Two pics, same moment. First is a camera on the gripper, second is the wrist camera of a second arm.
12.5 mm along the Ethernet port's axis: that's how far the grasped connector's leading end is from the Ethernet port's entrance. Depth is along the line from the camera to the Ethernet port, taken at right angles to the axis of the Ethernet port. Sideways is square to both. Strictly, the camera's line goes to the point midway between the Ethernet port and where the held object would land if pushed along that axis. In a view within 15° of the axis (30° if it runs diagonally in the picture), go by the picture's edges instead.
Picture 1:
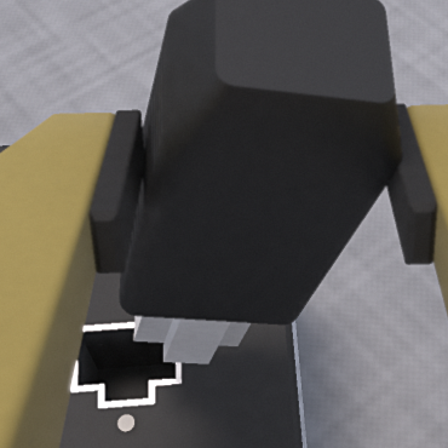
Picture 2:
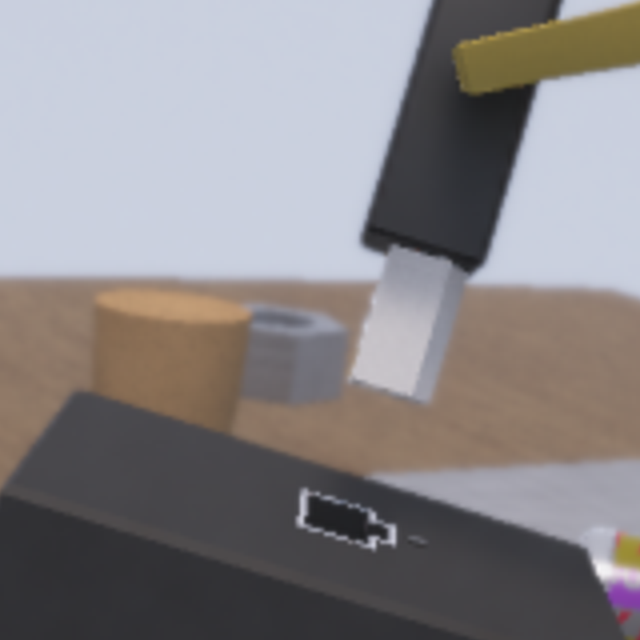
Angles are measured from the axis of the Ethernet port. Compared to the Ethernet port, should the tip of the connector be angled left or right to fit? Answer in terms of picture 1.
Right.
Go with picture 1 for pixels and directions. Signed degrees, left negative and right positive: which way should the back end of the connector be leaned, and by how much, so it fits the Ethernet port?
-13°
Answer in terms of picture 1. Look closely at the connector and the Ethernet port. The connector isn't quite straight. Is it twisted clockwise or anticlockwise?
clockwise
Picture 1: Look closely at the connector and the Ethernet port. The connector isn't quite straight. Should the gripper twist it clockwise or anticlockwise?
anticlockwise
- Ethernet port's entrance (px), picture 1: [126, 354]
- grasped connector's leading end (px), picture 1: [186, 316]
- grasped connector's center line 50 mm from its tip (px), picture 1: [298, 52]
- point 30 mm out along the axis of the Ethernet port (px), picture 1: [85, 253]
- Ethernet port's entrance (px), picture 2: [337, 518]
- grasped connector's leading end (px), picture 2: [378, 390]
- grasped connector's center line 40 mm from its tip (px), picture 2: [483, 41]
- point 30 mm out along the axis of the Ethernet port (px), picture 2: [429, 244]
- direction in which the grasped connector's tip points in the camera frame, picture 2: [-0.29, 0.95, 0.06]
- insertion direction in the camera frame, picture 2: [-0.29, 0.91, 0.30]
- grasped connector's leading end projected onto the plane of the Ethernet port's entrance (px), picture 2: [342, 497]
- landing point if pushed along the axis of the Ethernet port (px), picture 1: [194, 353]
